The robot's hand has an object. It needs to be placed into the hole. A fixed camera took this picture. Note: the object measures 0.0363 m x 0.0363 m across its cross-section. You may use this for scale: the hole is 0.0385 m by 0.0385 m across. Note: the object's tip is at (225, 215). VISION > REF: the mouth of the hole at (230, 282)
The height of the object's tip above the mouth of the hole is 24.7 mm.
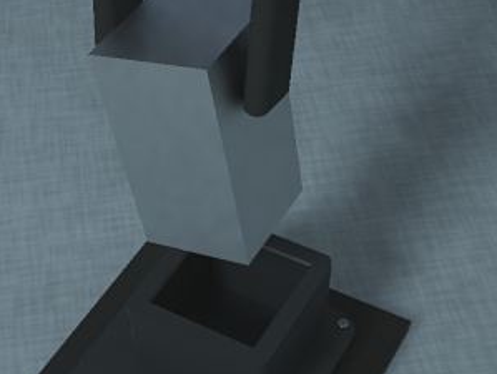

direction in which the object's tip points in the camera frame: [0.19, 0.63, 0.75]
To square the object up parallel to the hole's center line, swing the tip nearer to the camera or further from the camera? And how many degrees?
7 degrees further
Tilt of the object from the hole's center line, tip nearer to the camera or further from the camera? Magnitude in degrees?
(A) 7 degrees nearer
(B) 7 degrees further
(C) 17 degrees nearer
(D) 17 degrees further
A
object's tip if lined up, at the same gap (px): (229, 230)
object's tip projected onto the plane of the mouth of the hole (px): (226, 268)
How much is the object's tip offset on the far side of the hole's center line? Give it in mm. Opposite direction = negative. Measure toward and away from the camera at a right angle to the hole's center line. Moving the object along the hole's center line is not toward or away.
6.3
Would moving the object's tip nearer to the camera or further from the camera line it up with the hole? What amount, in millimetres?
6.3 mm nearer
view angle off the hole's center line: 41 degrees
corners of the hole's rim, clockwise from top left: (209, 225), (308, 264), (253, 345), (150, 300)
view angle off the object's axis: 52 degrees
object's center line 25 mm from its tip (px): (209, 148)
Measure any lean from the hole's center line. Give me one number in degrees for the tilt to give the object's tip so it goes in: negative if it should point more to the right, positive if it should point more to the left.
+9°
